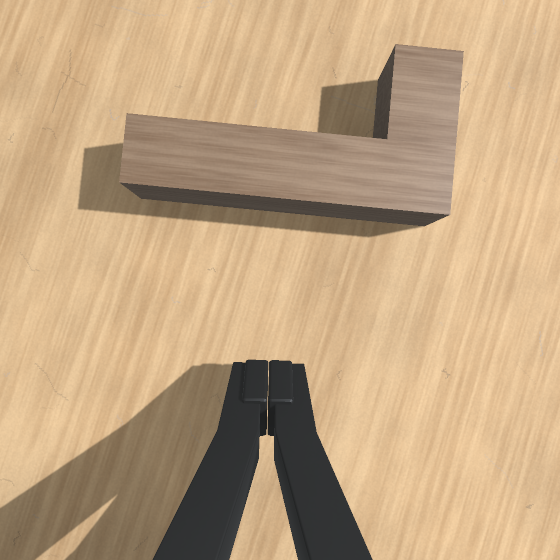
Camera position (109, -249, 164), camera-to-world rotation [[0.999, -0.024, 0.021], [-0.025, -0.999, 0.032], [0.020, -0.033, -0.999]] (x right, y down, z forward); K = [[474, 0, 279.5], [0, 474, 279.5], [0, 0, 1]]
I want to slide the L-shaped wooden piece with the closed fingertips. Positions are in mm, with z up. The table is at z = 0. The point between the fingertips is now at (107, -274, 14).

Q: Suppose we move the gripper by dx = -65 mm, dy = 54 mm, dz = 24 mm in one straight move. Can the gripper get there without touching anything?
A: Yes

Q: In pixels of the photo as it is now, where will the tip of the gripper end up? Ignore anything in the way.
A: (15, 191)
